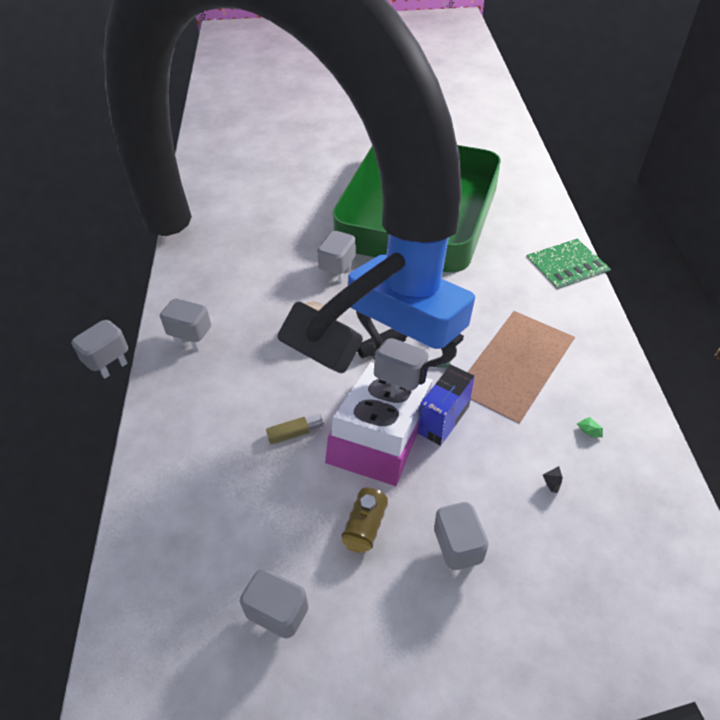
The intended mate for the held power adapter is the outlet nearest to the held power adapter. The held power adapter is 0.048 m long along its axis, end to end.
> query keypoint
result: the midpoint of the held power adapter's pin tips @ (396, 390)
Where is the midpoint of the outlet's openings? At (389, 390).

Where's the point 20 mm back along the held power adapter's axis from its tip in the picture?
(399, 374)
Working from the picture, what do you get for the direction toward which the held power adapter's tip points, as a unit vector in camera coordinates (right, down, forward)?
[-0.08, 0.79, 0.61]
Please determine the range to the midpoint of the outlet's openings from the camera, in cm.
63.3 cm
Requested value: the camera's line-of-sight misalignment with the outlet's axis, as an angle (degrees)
54
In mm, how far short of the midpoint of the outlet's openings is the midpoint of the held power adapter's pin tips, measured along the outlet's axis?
2 mm
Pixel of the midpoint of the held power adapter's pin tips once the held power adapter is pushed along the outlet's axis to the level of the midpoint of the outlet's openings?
(396, 392)
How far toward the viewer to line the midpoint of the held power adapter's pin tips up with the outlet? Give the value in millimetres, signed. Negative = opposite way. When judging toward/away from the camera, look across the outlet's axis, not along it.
-2
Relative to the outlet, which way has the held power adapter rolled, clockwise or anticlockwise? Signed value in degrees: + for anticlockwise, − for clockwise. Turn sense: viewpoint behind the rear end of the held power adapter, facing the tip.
-6
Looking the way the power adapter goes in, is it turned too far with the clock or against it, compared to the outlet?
With it
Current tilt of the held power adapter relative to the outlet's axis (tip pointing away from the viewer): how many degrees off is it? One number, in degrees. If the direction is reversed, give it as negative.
4
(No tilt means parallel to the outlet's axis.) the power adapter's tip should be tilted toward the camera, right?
yes
